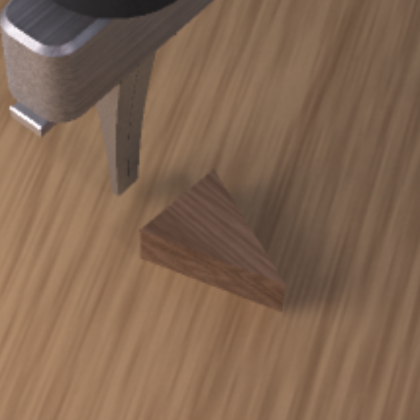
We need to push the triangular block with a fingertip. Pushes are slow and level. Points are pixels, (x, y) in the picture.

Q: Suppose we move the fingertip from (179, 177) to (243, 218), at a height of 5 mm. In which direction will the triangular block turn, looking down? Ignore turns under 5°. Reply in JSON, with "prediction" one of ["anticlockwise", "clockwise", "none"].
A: {"prediction": "clockwise"}
